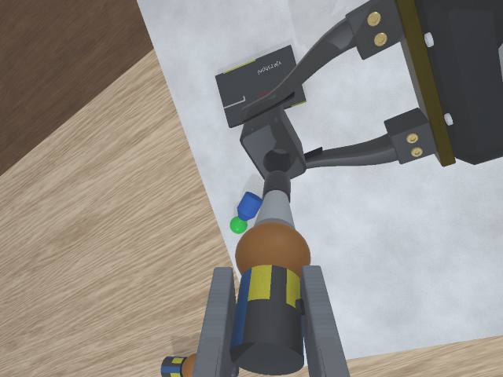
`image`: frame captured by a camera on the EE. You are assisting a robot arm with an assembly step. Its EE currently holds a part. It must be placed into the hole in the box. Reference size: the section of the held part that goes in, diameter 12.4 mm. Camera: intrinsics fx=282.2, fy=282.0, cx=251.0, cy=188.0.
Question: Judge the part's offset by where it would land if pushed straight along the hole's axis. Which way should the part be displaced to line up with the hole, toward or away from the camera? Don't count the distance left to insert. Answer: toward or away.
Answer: toward
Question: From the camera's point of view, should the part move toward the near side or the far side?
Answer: Toward the near side.
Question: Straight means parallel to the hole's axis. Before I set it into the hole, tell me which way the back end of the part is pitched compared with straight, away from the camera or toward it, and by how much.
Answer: Away from the camera by 5°
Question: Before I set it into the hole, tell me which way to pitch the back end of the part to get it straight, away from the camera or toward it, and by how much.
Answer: Toward the camera by 5°
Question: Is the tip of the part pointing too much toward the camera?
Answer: Yes
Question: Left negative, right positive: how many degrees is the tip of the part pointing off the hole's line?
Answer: 3°
